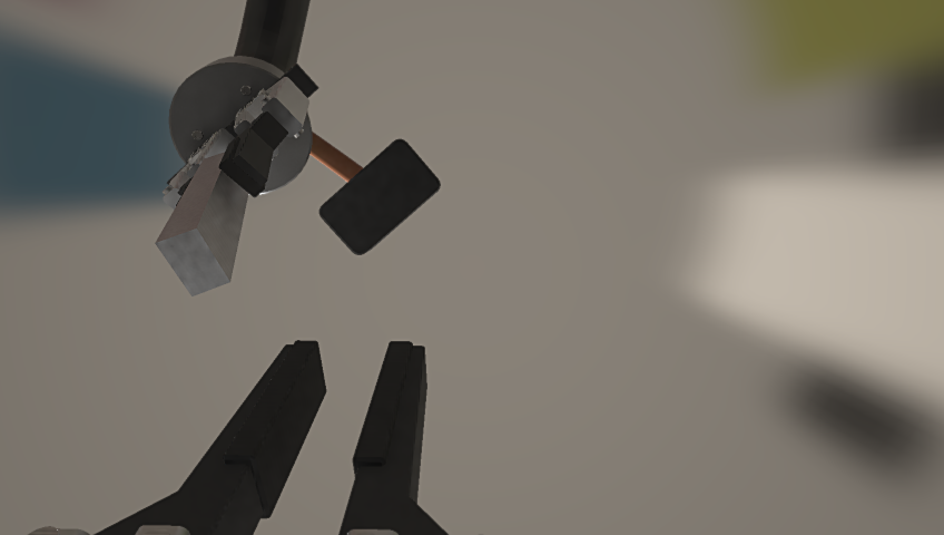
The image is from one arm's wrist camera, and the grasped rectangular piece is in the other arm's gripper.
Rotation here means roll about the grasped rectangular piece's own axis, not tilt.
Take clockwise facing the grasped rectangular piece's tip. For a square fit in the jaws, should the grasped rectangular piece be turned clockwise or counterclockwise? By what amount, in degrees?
Counterclockwise, 22°
